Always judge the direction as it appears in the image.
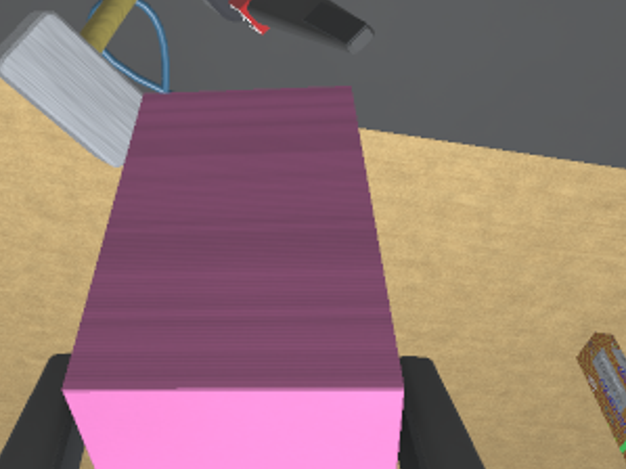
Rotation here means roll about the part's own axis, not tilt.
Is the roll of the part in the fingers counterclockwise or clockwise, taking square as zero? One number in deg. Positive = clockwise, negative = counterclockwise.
-5
